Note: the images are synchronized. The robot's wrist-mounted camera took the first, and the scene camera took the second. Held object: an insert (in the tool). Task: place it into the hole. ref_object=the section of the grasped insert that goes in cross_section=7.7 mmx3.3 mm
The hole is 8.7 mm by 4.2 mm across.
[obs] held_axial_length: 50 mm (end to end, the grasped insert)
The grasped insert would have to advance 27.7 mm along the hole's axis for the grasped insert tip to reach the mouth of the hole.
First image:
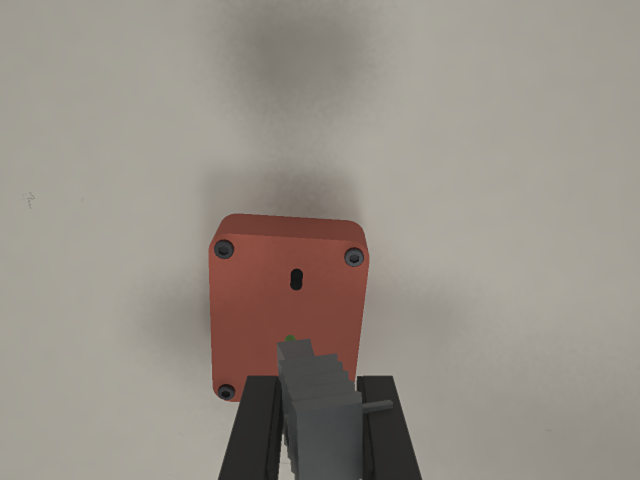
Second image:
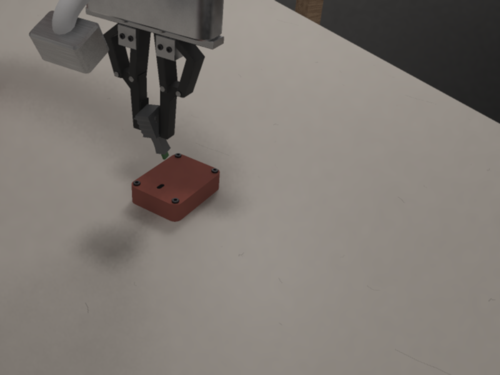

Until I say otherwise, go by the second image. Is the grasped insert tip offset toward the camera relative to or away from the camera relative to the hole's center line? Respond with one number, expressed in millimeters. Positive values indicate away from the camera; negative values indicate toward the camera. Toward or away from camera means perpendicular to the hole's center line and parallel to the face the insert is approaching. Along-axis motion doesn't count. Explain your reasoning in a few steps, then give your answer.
The second image: leading end at [166, 157], hole at [160, 186]
The first image: leading end at [290, 346], hole at [296, 279]
Let g be the gap along the axis, d the offset away from the second image's camera, and s the offset to the right in the second image
s ≈ 4.9 mm
In the second image it looks 25.9 mm out along the axis: 0.82 g + 0.57 d = 25.9
In the first image it looks -0.1 mm across the axis (right is positive): 0.65 d - 0.76 s = -0.1
Solving: g = 27.7 mm, d = 5.6 mm
=> 5.6
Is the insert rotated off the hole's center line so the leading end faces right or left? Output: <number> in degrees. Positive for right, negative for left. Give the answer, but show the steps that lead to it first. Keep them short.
Leading end at [166, 157]
30 mm back along its center line: [155, 129]
If it were straight, that would be at [165, 127]
The difference has a component of 10.8 px left
At about 1.18 px/mm, that's 10.8 / 1.18 = 9.2 mm
Its rear end leans asin(9.2 / 30) = 18° that way, so its leading end points right
=> 18
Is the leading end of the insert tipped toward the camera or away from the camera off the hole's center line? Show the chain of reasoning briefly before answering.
Leading end at [166, 157]
30 mm back along its center line: [155, 129]
If it were straight, that would be at [165, 127]
The difference has a component of 0.8 px toward the camera
At about 0.57 px/mm, that's 0.8 / 0.57 = 1.4 mm
Its rear end leans asin(1.4 / 30) = 3° that way, so its leading end points away from the camera
=> away
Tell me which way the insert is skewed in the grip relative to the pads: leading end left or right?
right
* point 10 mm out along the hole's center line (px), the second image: [160, 177]
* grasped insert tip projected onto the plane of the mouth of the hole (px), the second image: [166, 182]
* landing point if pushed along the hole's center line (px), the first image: [294, 298]
